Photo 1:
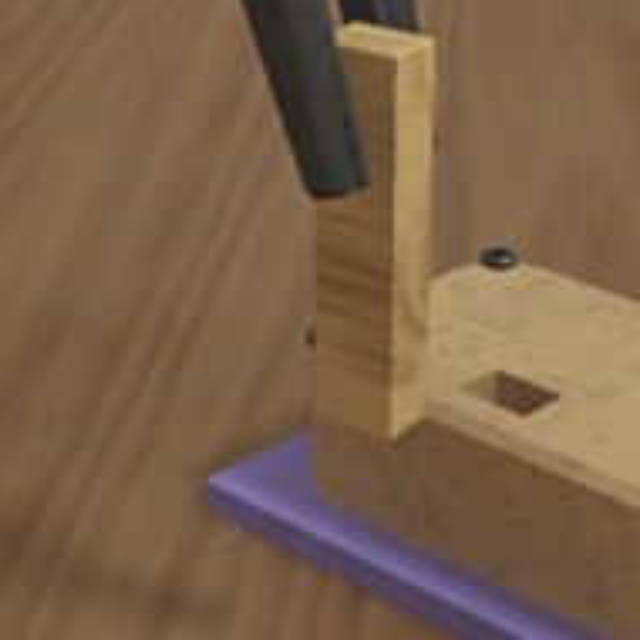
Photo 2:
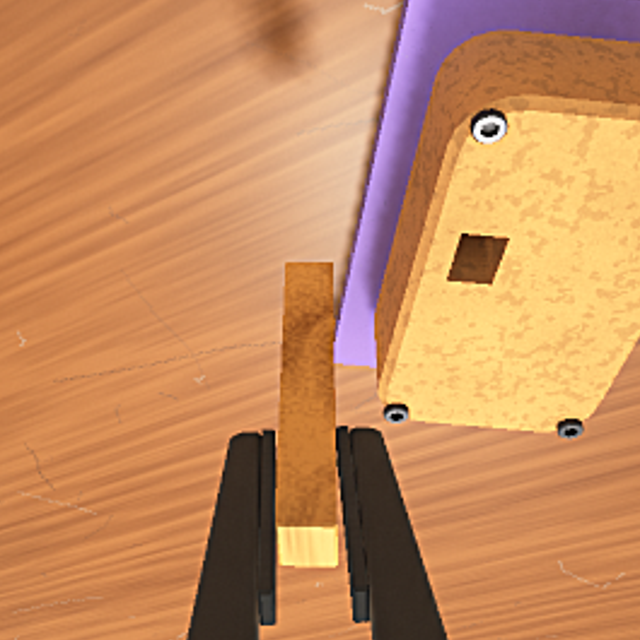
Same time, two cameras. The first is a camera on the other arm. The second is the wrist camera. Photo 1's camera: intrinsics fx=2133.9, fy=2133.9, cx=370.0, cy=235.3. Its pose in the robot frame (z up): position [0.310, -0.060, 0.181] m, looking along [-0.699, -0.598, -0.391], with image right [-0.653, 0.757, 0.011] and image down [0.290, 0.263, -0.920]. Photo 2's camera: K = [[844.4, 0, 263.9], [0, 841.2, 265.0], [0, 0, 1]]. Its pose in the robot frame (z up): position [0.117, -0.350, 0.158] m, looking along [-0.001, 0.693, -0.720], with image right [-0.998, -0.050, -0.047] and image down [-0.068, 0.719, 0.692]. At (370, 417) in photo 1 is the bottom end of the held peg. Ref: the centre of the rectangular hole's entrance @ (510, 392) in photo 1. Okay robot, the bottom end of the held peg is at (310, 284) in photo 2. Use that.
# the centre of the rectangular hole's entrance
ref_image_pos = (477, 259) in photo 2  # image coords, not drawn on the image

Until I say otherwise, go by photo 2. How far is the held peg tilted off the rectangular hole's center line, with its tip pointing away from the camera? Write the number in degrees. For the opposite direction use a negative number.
0
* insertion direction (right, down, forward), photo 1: [-0.01, 0.92, 0.39]
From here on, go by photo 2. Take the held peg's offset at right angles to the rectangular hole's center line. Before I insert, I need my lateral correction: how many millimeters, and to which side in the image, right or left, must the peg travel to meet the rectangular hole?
33.4 mm, right
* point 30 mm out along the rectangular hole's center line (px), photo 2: (499, 374)
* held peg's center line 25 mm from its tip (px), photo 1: (372, 254)
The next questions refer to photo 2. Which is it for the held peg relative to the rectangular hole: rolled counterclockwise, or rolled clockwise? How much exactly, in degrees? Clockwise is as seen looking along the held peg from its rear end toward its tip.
9° counterclockwise
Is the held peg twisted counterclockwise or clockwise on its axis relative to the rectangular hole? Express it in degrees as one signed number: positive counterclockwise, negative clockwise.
9
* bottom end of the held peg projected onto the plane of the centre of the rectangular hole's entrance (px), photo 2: (310, 251)
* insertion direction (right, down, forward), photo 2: [0.05, -0.69, 0.72]
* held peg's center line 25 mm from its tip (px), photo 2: (309, 384)
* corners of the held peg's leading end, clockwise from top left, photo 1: (319, 417), (352, 395), (421, 417), (389, 440)
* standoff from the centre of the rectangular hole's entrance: 9.4 mm
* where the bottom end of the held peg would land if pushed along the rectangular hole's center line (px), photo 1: (369, 476)
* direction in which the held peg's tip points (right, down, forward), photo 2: [0.05, -0.69, 0.72]
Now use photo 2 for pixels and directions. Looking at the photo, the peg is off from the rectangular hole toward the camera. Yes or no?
Yes
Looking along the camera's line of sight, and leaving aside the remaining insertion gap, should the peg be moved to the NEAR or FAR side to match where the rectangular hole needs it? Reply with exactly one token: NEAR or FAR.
FAR
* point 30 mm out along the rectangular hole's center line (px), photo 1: (517, 212)
